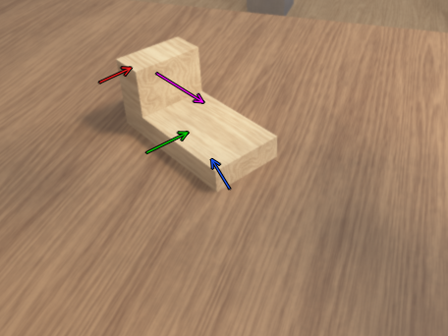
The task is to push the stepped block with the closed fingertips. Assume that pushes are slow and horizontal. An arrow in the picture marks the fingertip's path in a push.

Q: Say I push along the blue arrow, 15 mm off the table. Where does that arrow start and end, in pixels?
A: From [229, 188] to [211, 159]

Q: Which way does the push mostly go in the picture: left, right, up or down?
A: up

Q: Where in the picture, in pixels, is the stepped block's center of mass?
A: [184, 110]

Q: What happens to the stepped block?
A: It slides along with almost no turn.
